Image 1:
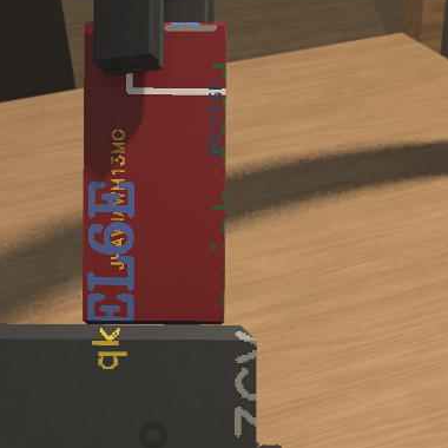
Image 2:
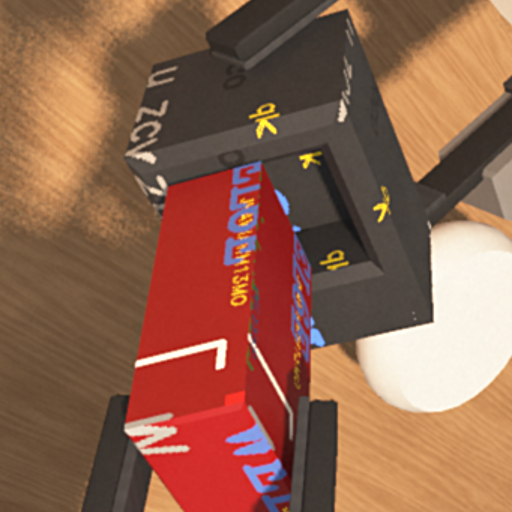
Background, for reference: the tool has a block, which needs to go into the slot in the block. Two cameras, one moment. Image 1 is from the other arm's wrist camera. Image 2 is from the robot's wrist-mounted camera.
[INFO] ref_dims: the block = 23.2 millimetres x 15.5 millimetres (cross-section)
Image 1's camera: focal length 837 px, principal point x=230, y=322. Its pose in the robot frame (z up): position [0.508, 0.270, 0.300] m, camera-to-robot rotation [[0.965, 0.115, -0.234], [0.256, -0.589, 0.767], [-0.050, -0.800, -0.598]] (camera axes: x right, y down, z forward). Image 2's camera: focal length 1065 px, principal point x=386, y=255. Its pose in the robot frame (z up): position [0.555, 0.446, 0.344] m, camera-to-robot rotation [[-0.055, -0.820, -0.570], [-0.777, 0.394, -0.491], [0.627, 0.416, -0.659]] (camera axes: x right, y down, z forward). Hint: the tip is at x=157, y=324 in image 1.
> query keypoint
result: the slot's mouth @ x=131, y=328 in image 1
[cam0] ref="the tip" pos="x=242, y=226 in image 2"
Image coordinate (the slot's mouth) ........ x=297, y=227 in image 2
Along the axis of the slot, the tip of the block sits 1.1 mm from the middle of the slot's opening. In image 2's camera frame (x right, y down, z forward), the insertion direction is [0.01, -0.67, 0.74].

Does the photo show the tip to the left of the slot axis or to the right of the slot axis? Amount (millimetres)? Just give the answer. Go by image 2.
8.8 mm left

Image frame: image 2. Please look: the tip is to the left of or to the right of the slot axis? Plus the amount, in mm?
8.8 mm left
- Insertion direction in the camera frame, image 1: [0.00, 1.00, -0.06]
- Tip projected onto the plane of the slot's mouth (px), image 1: x=157, y=330

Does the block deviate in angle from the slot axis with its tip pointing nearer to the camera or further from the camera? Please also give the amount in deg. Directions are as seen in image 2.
1° further

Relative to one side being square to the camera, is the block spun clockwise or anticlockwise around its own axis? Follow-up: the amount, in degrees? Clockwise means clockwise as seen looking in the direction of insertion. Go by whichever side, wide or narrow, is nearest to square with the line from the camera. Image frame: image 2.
26° anticlockwise

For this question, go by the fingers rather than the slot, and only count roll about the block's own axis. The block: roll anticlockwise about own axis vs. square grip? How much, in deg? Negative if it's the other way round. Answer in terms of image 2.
18

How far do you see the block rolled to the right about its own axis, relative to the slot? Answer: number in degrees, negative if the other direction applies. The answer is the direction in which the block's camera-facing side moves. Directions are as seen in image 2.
1
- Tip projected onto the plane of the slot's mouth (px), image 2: x=243, y=222

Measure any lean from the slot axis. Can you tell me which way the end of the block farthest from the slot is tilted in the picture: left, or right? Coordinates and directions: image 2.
Right

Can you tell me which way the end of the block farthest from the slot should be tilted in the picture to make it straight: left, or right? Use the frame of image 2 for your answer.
Left
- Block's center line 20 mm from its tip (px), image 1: x=158, y=208
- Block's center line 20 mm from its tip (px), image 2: x=234, y=312
